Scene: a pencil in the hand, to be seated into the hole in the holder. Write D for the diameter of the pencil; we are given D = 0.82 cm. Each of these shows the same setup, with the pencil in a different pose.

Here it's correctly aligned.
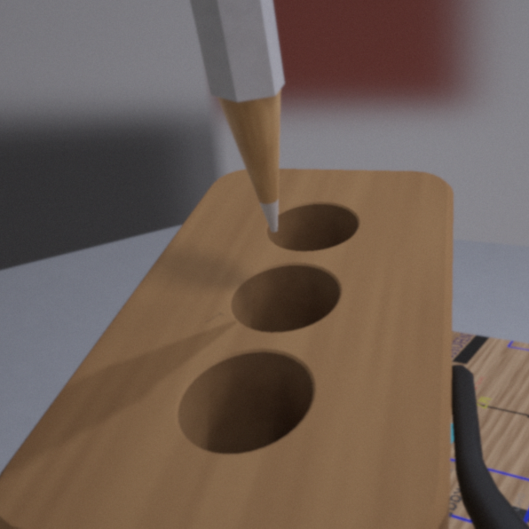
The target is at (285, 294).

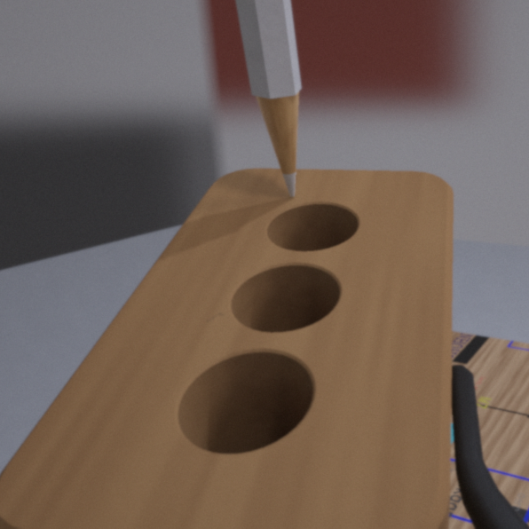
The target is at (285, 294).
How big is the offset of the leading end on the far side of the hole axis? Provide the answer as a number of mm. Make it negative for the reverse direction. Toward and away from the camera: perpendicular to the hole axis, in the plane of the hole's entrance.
28
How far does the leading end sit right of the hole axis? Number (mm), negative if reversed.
3
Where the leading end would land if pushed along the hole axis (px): (292, 197)
